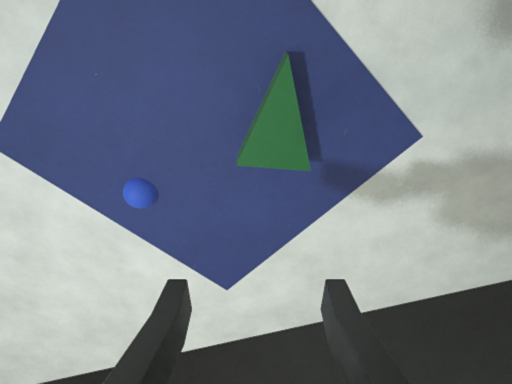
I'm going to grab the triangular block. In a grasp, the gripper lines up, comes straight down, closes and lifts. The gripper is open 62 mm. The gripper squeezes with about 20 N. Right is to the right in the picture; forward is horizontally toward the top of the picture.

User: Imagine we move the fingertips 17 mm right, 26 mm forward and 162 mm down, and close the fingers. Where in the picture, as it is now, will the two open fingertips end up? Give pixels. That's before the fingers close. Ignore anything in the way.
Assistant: (241, 129) and (310, 129)

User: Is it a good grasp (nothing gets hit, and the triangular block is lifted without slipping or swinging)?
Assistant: Yes.

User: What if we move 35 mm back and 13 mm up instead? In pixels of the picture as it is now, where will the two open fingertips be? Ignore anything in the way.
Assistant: (192, 366) and (319, 366)

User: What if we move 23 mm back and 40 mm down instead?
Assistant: (206, 268) and (305, 267)
